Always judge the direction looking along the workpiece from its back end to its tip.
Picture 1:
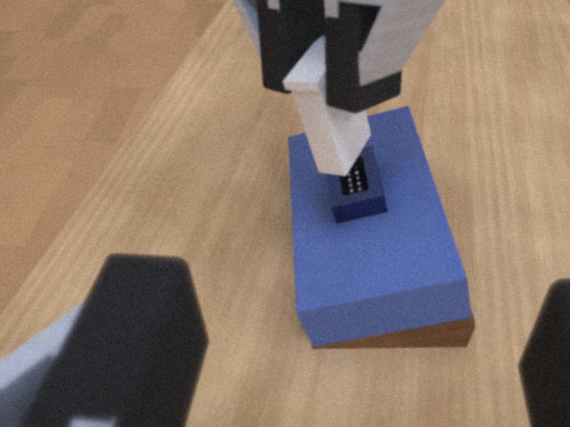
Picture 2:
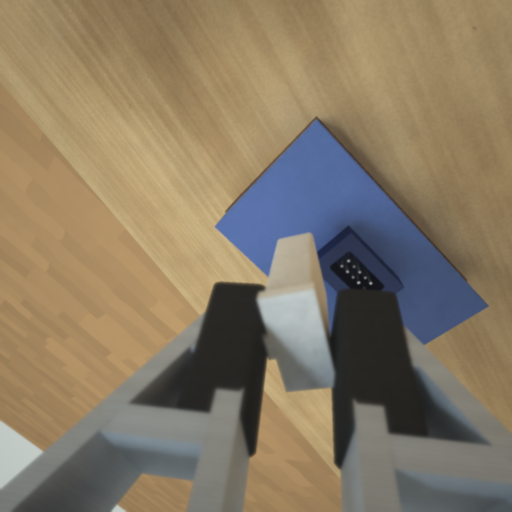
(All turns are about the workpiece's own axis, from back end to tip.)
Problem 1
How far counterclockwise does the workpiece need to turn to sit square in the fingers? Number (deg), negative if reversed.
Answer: -15
